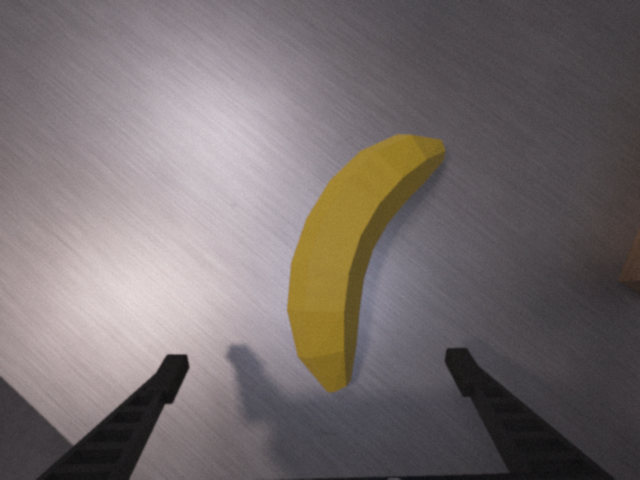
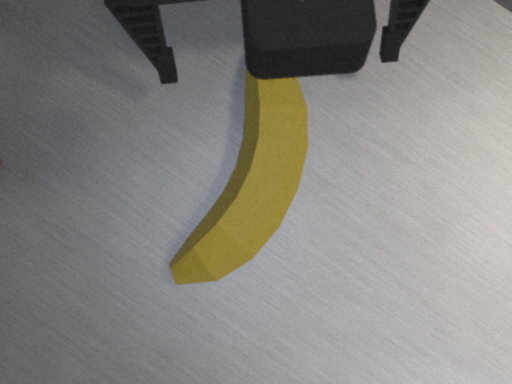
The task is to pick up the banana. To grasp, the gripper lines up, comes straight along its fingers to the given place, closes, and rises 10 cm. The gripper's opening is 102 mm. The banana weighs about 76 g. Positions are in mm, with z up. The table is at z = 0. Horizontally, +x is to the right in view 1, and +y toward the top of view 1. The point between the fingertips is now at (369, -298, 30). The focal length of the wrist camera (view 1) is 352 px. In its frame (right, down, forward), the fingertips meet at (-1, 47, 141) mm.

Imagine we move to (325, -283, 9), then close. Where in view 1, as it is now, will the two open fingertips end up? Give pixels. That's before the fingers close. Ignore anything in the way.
(111, 319) and (332, 315)

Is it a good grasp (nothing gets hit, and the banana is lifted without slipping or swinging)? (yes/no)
no
